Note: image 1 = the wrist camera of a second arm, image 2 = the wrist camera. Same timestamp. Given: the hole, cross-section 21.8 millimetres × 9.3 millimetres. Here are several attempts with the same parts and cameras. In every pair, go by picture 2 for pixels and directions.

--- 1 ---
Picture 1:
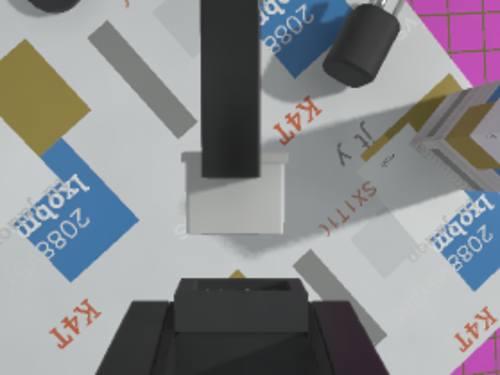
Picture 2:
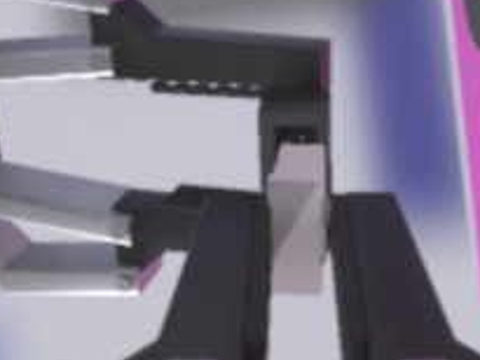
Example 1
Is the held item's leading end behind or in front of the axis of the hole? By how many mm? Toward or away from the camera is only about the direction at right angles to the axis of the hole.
in front, 1 mm
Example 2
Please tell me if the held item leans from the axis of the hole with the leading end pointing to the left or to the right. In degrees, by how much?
right, 3°
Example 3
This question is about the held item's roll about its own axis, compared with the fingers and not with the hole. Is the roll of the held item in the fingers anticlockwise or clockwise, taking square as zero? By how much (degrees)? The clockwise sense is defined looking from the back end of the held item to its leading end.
0°
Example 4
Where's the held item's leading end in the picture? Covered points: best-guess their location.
(303,193)
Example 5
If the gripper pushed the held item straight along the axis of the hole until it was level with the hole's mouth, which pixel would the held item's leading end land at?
(304,167)

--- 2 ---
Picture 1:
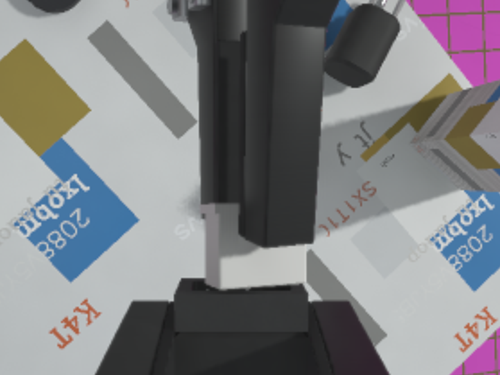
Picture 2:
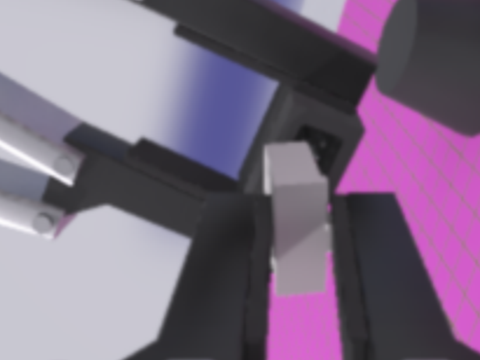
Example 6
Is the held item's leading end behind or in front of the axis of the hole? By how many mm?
behind, 2 mm
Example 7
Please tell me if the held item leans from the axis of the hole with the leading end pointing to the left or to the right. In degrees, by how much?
left, 4°
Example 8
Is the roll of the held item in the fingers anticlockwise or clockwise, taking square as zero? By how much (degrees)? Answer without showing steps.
0°
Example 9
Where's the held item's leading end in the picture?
(286,190)
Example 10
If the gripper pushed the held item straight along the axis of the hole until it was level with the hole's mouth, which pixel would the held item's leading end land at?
(286,188)

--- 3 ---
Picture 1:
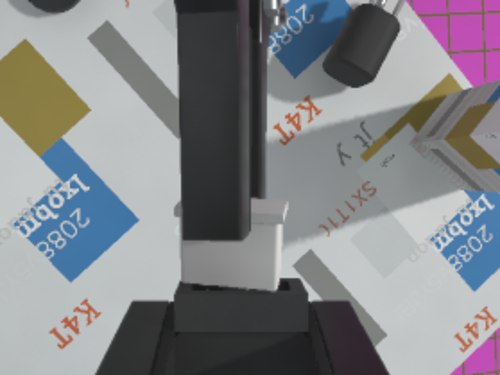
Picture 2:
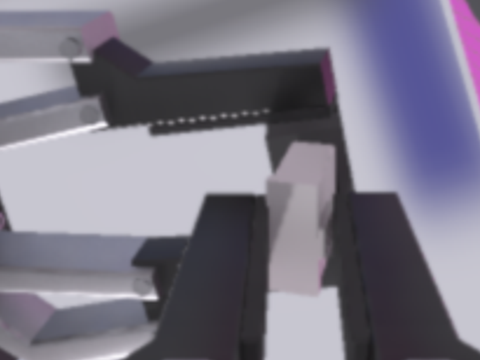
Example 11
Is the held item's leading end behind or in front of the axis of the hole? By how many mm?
in front, 2 mm
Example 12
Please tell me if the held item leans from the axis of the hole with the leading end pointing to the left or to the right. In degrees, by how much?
right, 14°
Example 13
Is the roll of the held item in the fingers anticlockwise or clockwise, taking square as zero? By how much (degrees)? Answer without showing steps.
0°
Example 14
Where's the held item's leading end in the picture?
(313,191)
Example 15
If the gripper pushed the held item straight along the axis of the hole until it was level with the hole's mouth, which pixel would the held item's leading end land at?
(313,187)

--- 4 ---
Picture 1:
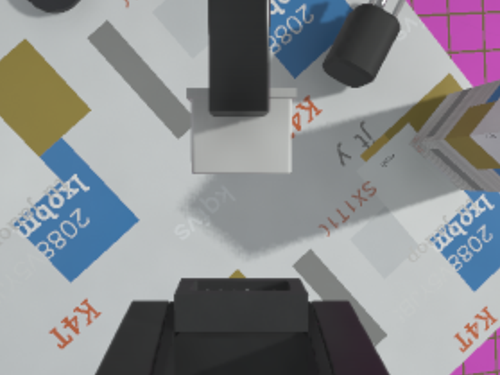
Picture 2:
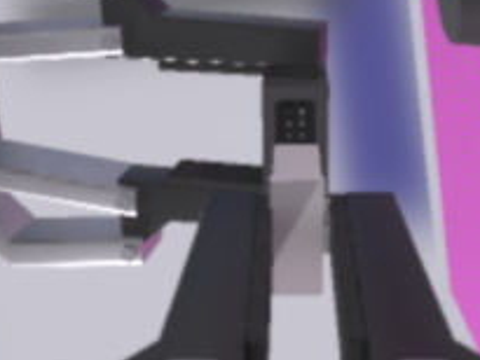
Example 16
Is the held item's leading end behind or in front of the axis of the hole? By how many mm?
0 mm
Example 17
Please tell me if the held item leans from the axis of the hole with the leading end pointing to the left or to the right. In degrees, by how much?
0°
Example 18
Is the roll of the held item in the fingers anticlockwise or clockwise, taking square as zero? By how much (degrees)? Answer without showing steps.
0°
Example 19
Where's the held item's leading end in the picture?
(296,193)
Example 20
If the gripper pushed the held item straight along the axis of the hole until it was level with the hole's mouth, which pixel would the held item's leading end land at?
(295,144)

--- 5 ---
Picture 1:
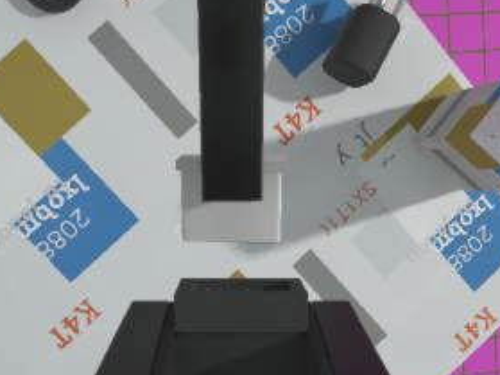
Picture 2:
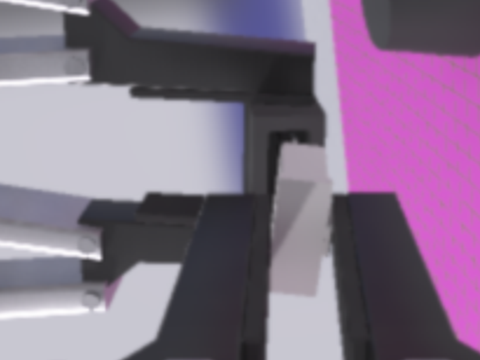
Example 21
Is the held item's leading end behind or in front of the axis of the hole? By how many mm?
in front, 2 mm
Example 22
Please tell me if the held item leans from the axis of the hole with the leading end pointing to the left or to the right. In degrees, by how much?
right, 8°
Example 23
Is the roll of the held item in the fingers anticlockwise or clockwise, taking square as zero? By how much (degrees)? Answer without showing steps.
clockwise, 7°
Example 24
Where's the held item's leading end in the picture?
(297,193)
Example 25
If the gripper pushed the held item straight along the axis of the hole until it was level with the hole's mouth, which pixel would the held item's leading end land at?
(289,169)
